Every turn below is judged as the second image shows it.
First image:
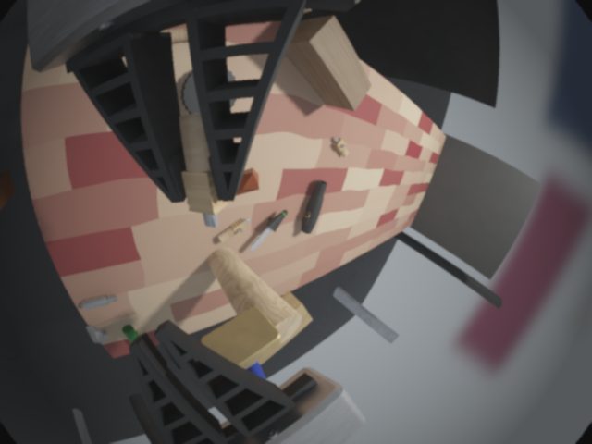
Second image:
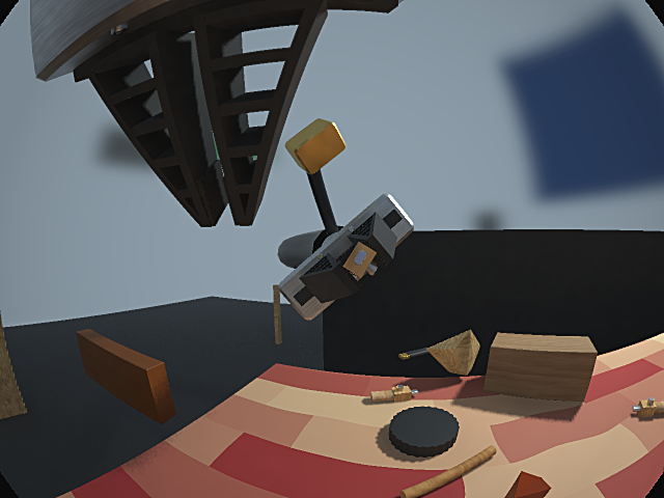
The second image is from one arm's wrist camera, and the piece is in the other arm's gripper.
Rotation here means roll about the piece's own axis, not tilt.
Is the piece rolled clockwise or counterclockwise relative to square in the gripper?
counterclockwise
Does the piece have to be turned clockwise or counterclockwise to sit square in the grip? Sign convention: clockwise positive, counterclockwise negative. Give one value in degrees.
+17
